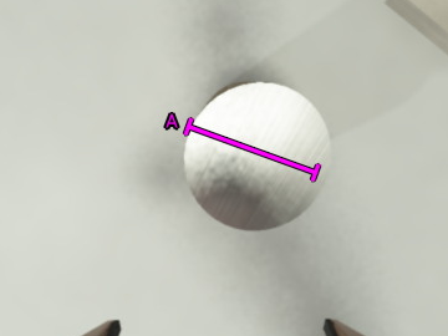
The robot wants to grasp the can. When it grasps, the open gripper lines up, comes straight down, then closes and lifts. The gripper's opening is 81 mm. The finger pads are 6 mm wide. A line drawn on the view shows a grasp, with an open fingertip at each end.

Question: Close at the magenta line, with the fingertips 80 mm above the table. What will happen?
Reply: It's held firmly, and lifts cleanly.
